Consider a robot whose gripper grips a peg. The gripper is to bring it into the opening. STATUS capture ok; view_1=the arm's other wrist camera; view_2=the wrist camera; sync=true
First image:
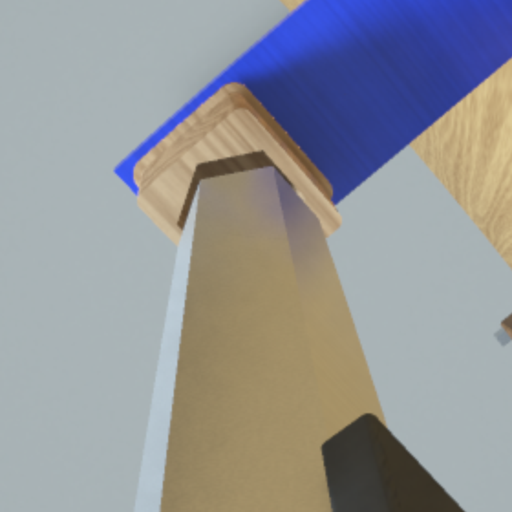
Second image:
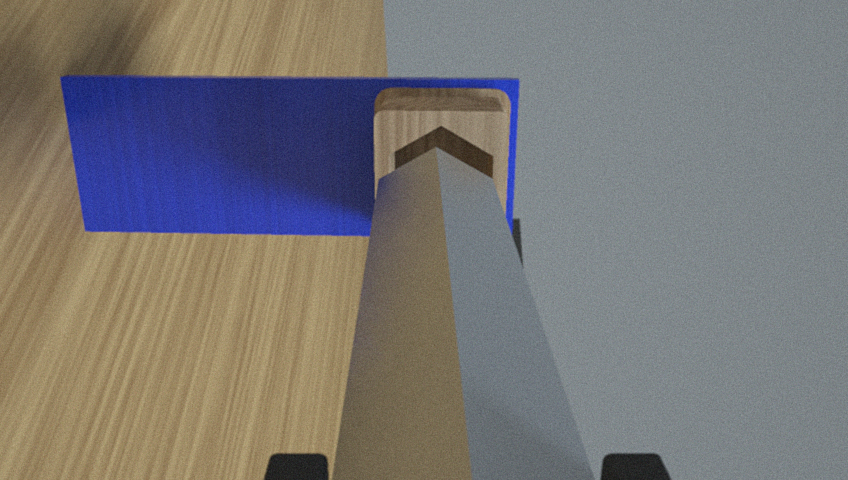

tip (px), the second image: [435, 210]
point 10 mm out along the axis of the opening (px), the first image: [244, 226]
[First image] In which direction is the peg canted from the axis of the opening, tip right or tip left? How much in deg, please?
right, 3°
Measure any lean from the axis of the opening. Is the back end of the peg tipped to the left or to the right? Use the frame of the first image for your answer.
left
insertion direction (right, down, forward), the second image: [0.05, -0.34, 0.94]
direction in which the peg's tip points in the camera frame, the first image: [0.00, -0.37, 0.93]
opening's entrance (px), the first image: [241, 211]
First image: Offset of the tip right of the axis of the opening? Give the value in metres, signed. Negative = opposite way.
0.000
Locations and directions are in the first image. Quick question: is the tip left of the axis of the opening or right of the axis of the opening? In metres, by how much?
0.000 m
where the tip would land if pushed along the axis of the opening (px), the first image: [241, 205]
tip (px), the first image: [248, 231]
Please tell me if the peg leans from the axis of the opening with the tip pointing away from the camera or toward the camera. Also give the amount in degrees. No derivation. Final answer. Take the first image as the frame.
away, 1°
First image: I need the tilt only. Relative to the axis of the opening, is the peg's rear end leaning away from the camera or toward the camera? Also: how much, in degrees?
toward, 1°
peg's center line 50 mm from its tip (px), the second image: [444, 323]
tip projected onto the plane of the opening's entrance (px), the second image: [436, 188]
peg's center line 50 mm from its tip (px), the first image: [256, 353]
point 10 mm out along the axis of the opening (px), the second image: [439, 196]
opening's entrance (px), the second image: [440, 184]
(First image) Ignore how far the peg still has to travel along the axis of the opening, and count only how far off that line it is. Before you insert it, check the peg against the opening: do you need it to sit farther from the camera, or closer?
Farther
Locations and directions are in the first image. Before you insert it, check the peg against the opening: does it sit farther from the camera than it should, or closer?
Closer
